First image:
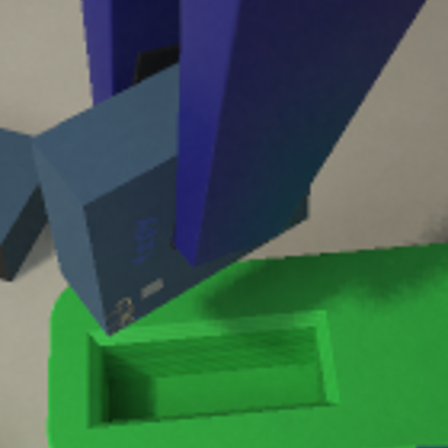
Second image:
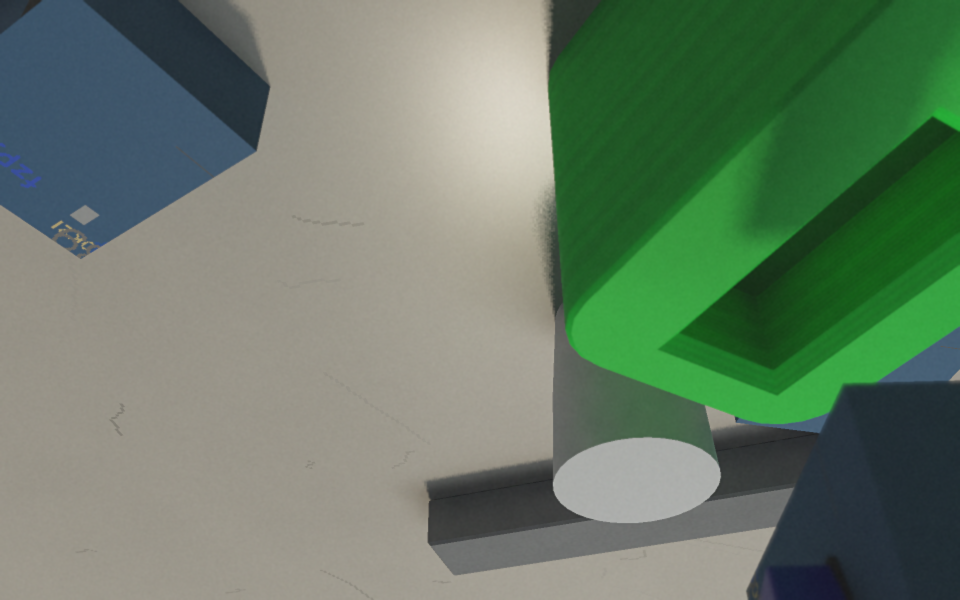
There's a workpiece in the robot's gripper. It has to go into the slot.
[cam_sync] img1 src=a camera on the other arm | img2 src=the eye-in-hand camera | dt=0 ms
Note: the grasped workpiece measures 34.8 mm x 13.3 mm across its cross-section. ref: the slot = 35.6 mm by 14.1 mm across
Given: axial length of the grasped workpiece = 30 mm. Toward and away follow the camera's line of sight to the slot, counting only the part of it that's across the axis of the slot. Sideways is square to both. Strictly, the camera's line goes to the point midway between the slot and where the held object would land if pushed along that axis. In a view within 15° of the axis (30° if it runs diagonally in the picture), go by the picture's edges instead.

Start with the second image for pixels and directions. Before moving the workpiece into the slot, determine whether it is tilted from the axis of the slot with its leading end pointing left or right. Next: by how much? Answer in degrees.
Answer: Left, 1.1°
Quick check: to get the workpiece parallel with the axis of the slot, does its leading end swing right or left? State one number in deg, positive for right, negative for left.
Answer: 1.1
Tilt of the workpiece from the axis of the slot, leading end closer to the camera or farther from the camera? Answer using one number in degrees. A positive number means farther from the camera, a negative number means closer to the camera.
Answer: -1.1
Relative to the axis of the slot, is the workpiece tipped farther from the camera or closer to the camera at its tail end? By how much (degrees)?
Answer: Farther, 1.1°
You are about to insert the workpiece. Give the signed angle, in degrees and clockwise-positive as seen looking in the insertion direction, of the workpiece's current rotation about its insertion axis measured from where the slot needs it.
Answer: -30.4°
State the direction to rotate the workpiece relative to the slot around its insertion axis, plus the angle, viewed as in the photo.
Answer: clockwise, 30.4°
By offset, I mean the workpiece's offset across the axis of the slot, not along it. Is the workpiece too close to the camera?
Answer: Yes.
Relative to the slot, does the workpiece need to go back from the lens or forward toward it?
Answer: Back from the lens, 3 mm.
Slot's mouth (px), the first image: [210, 366]
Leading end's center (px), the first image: [186, 245]
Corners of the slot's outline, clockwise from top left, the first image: [99, 339], [315, 320], [327, 395], [99, 416]
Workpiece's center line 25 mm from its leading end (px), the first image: [176, 132]
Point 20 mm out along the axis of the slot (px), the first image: [204, 294]
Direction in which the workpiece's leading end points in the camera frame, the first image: [0.02, 0.67, 0.74]
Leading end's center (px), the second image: [865, 501]
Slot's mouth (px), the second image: [846, 273]
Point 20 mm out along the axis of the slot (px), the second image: [899, 441]
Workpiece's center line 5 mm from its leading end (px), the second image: [882, 556]
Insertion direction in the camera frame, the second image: [0.00, -0.76, 0.65]
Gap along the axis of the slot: 26 mm
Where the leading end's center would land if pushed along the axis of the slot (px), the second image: [800, 270]
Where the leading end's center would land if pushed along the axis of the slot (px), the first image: [197, 344]
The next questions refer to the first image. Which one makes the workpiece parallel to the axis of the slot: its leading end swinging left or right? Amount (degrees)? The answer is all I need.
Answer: Right, 0.3°
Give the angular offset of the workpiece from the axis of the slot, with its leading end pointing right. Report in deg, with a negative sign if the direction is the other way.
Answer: -0.3
